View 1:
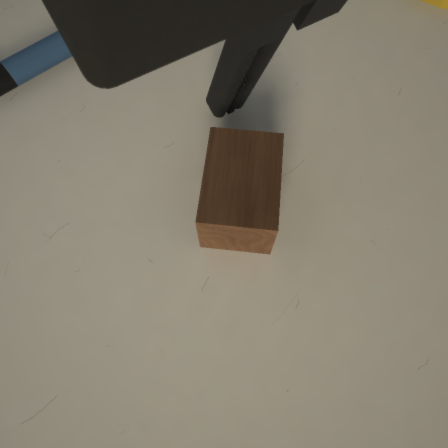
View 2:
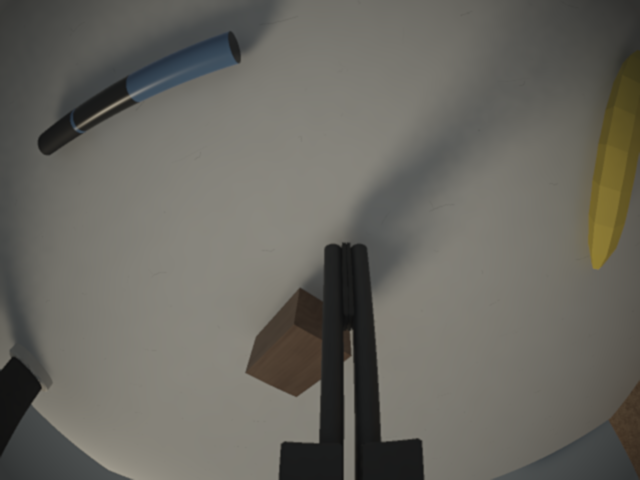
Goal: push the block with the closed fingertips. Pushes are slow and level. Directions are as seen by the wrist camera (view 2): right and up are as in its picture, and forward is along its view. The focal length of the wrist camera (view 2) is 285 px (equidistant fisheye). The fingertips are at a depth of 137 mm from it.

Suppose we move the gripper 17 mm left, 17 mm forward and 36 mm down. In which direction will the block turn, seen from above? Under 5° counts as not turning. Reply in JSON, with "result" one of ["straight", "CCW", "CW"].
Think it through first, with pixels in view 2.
The push goes from [345, 252] to [311, 315].
In view 2, it goes mostly down.
The center of mass is at [297, 346]. Projected to the push's height, it's at [298, 338].
The push's line passes through the center of mass.
Pushing down, through the center of mass, slides it with almost no turn.
Answer: {"result": "straight"}
